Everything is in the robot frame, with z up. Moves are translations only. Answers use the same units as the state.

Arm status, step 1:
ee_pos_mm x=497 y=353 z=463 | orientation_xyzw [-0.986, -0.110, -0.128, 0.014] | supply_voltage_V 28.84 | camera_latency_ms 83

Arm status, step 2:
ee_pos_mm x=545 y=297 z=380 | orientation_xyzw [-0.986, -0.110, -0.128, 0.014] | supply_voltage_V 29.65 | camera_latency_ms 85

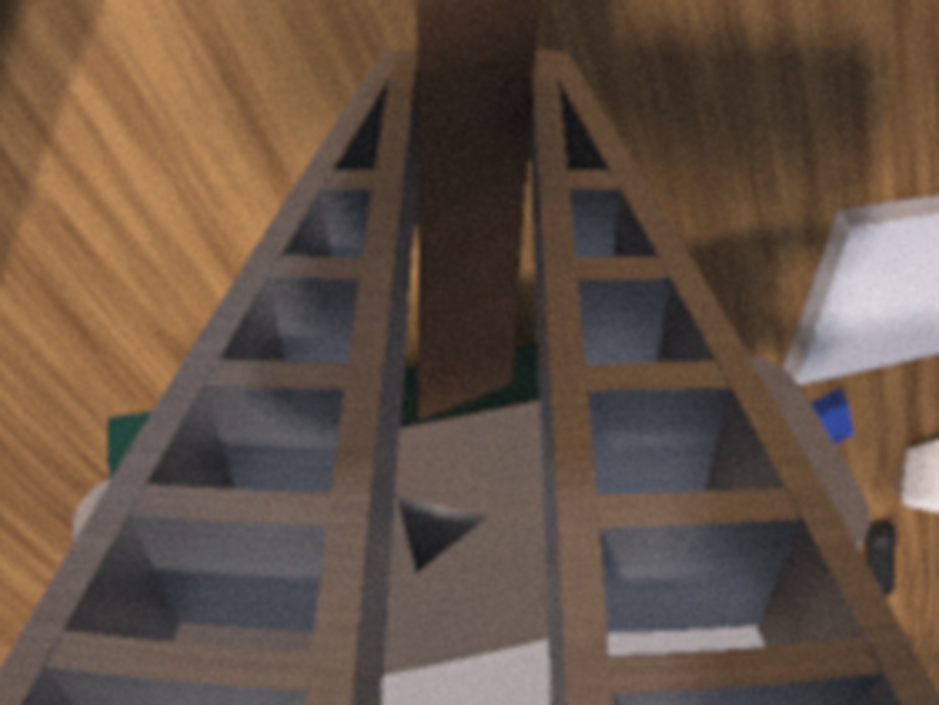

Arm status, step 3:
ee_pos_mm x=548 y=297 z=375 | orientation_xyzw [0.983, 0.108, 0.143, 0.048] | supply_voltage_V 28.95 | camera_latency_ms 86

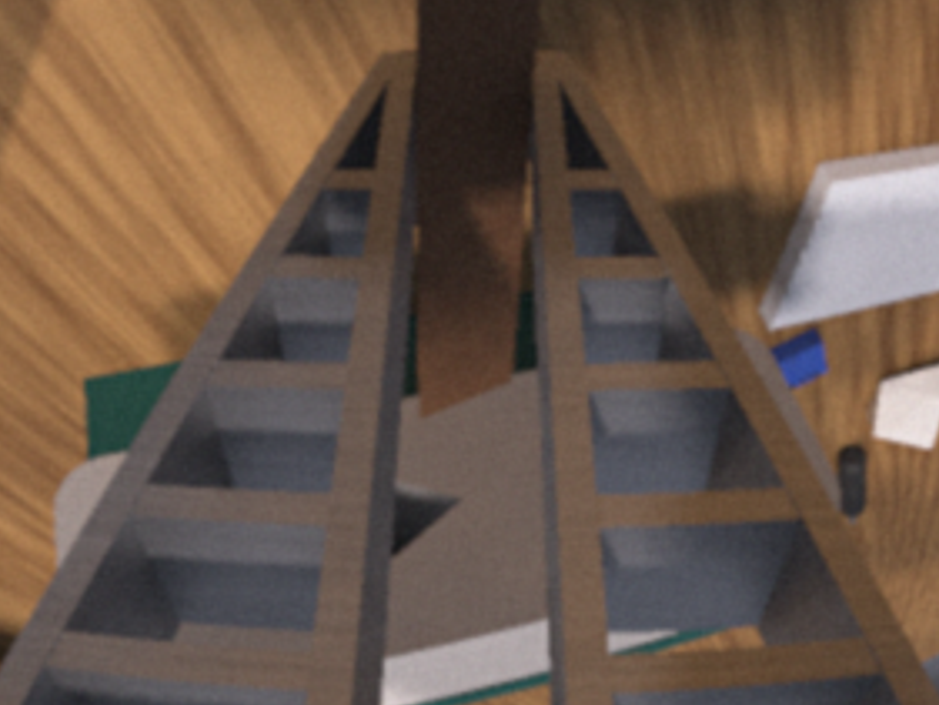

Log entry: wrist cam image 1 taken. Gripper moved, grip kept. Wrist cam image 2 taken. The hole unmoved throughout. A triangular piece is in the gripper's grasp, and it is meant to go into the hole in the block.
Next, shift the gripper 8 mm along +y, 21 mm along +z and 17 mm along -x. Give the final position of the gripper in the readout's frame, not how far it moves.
x=531 y=305 z=396

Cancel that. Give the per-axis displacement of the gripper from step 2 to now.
x=3 y=0 z=-5
